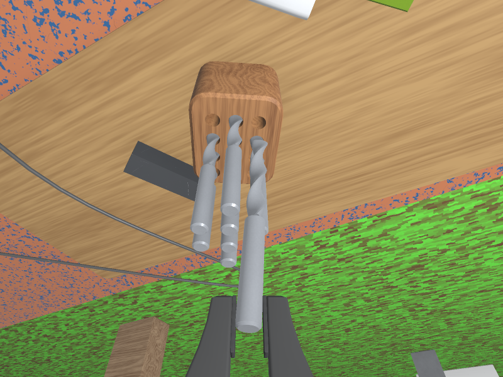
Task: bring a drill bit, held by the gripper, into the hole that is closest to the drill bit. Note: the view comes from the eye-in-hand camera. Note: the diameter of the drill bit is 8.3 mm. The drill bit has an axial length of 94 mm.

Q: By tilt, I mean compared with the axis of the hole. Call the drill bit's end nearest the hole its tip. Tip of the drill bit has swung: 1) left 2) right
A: 2

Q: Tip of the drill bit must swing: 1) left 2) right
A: 1

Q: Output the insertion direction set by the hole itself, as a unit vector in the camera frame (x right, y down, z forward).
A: [0.00, -0.68, 0.73]

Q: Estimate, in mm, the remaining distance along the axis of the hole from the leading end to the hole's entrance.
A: 24.2 mm

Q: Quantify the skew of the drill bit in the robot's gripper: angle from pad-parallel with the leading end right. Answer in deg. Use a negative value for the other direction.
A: 3.6

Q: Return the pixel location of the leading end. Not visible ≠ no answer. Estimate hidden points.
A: [259, 142]

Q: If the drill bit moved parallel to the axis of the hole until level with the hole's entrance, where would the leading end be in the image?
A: [258, 118]

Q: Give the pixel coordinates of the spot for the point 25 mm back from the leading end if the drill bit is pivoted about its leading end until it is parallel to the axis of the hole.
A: [261, 174]

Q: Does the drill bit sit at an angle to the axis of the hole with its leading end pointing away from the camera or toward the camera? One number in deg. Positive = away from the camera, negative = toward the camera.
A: -1.4

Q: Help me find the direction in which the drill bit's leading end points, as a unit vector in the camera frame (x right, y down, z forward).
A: [0.06, -0.70, 0.71]

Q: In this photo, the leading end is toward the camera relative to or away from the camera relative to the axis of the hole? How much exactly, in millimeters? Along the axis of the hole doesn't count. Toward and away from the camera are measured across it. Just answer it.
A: 3.0 mm toward

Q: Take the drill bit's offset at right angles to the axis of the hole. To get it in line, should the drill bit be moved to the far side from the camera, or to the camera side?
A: To the far side from the camera, 3.0 mm.

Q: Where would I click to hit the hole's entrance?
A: [258, 122]

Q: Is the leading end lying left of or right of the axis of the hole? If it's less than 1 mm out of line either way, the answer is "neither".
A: neither
